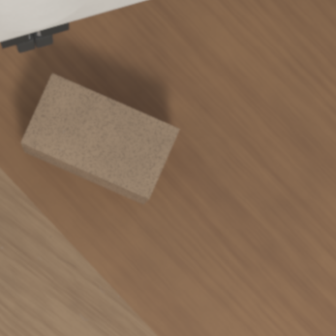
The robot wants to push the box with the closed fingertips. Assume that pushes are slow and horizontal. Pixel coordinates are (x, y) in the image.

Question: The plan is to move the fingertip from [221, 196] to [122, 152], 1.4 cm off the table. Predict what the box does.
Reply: It slides along with almost no turn.
